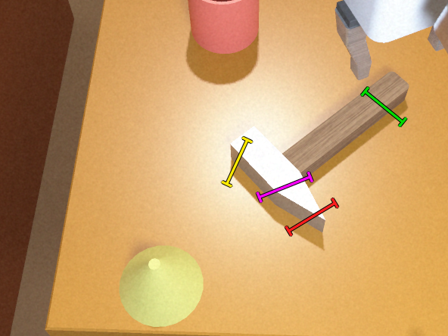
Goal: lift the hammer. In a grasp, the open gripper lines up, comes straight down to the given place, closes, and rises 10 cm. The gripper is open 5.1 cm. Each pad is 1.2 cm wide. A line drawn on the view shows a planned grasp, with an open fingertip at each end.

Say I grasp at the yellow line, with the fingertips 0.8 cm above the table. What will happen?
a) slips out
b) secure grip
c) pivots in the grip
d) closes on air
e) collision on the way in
e
